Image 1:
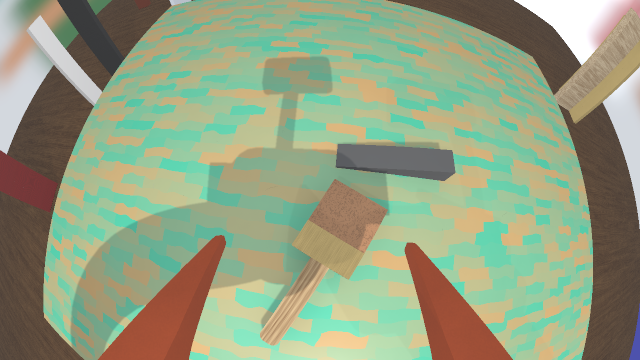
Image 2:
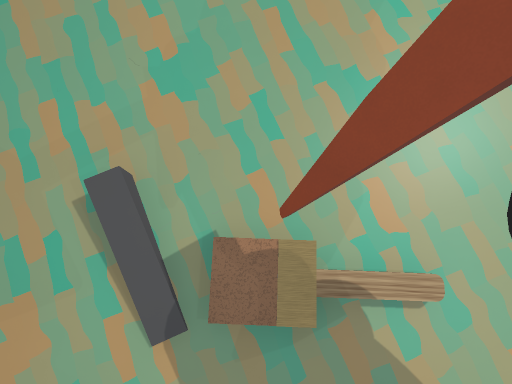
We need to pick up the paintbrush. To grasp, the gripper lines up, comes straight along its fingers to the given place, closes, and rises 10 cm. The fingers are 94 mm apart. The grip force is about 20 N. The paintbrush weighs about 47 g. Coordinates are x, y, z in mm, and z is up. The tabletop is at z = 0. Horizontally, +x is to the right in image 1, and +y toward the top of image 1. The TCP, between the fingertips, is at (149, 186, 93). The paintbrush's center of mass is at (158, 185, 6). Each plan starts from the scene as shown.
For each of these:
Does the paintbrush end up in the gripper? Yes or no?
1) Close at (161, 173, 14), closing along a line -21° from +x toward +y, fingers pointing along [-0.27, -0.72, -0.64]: No
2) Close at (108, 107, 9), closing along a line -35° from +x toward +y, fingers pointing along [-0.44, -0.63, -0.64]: Yes
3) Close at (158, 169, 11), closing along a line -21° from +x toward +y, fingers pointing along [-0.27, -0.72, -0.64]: Yes
